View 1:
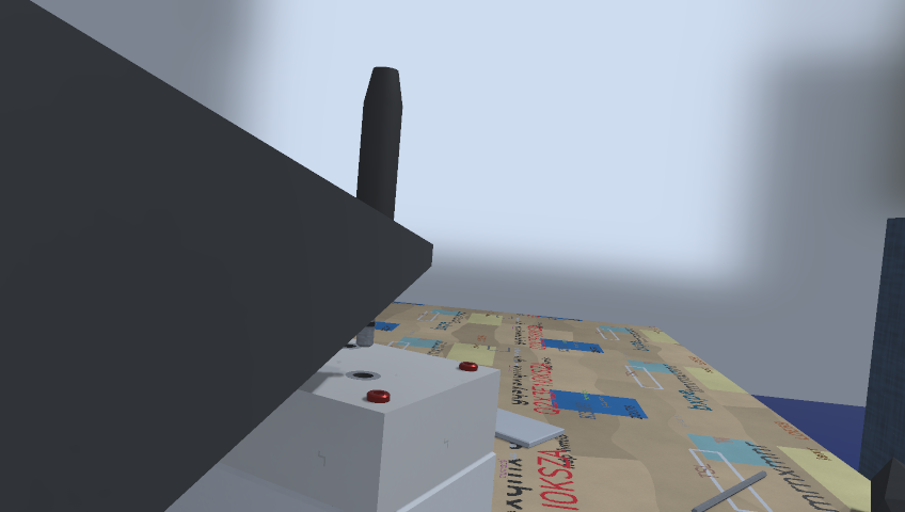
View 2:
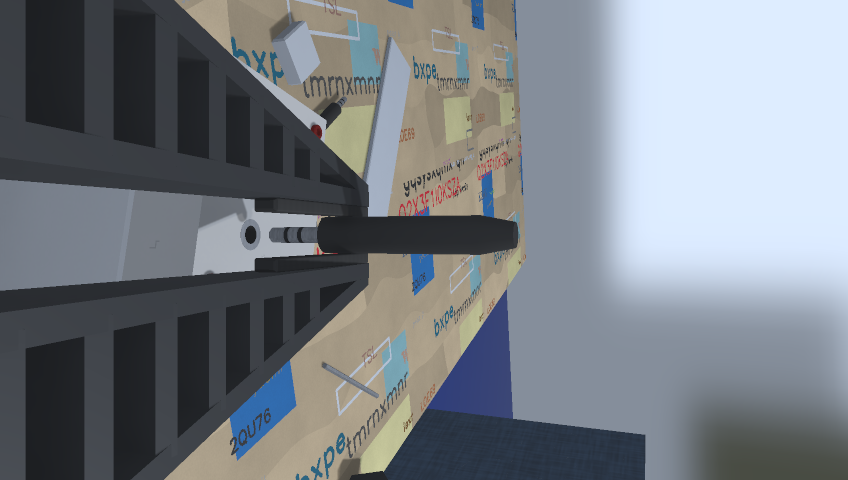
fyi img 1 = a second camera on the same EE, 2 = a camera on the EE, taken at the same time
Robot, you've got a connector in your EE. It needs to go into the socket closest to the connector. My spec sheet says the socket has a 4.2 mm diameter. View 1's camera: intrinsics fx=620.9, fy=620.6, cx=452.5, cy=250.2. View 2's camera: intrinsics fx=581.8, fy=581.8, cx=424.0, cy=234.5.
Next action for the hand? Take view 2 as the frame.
It's lined up and straight, so slide it straight in.
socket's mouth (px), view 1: (363, 375)
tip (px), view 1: (364, 345)
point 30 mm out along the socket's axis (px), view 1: (374, 229)
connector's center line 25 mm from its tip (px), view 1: (374, 223)
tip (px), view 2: (271, 235)
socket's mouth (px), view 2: (250, 234)
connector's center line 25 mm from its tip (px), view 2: (371, 235)
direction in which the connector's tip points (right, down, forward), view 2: [-0.94, 0.00, 0.34]
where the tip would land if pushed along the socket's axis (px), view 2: (249, 234)
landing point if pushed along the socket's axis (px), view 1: (362, 375)
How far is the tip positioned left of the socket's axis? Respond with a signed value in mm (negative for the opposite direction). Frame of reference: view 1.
+0.2
